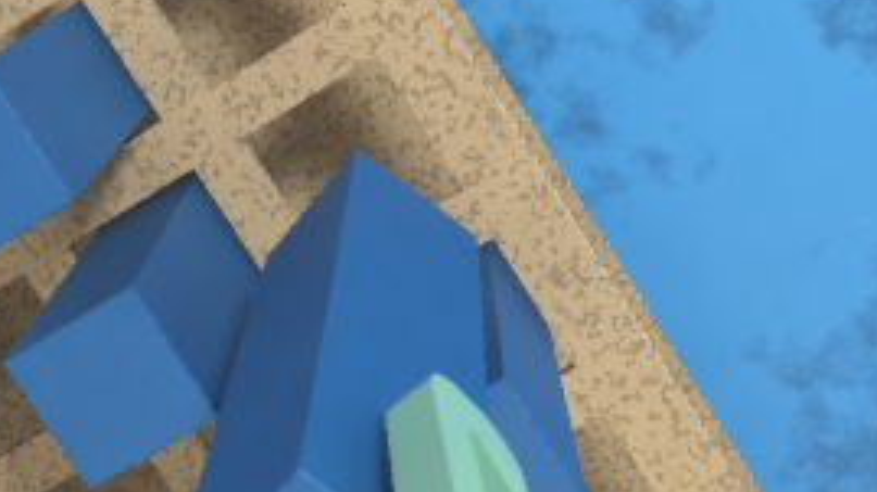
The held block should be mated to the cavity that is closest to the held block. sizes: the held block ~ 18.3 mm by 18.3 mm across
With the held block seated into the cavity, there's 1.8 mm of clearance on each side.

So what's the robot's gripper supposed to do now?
Tilt the held block's back end 3.7° up in the image, pivoting on its tip. Turn it 20.1° clockwise, as seen from its back end. Shift the held block 3.6 mm left and 4.6 mm up in the image. Then slide it straight in.
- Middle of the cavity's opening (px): (351, 164)
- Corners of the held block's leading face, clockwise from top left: (356, 146), (477, 236), (383, 343), (266, 256)
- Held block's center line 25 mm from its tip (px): (360, 327)
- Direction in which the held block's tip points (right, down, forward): [0.17, -0.32, 0.93]
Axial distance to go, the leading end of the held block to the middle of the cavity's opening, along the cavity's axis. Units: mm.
Can't tell exactly when looking along the axis: about 13 to 35 mm. A side view would settle it.
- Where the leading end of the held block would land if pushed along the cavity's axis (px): (376, 197)
